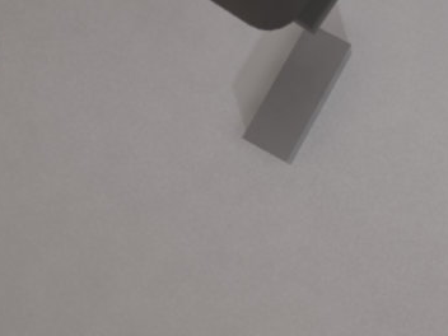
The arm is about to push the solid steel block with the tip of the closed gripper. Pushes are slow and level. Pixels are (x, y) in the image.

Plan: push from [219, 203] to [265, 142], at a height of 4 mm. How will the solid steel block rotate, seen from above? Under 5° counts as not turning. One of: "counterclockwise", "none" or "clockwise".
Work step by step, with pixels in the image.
In the image, it goes mostly up.
The center of mass is at [299, 94].
The push's line passes through the center of mass.
Pushing up, through the center of mass, slides it with almost no turn.
Answer: none
